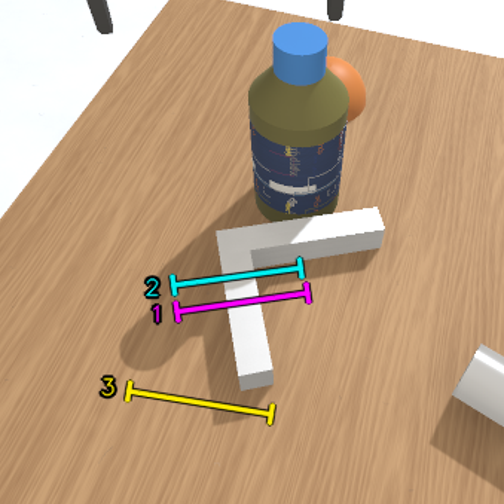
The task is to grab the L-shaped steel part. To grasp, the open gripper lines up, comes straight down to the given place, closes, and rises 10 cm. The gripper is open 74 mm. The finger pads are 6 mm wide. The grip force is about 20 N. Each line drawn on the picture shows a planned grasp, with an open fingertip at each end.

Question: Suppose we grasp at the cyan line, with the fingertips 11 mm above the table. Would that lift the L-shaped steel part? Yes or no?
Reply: Yes
